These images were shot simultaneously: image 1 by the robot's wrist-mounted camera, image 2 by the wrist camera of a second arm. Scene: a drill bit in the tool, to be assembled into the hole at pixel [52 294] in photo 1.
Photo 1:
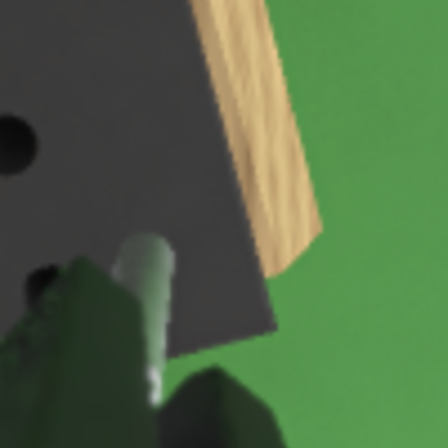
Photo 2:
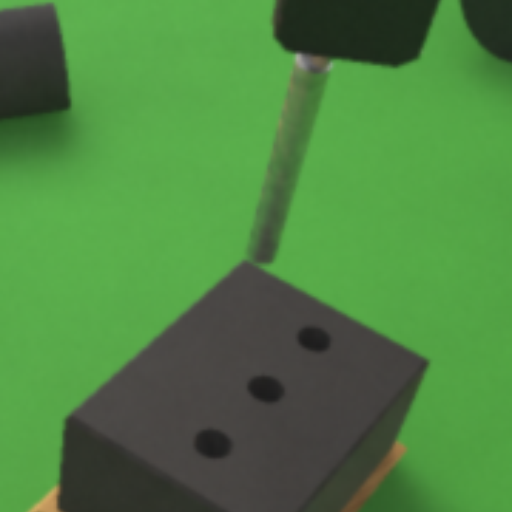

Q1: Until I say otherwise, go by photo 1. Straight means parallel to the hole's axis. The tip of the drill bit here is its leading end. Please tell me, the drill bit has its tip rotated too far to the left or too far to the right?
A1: Too far to the right.
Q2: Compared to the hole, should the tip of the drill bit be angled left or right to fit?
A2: Left.
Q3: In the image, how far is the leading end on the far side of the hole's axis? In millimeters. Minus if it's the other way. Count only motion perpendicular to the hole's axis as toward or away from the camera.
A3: -6.4
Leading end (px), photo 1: [145, 257]
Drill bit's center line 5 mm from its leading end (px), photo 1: [142, 277]
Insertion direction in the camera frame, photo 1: [0.00, -0.41, 0.91]
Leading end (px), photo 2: [260, 256]
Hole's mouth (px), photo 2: [314, 339]
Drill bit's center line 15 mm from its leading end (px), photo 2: [288, 151]
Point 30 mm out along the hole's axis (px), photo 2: [382, 126]
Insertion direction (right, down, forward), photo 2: [-0.14, 0.60, 0.79]
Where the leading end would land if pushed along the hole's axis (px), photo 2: [242, 327]
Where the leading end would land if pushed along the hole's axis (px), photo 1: [140, 208]
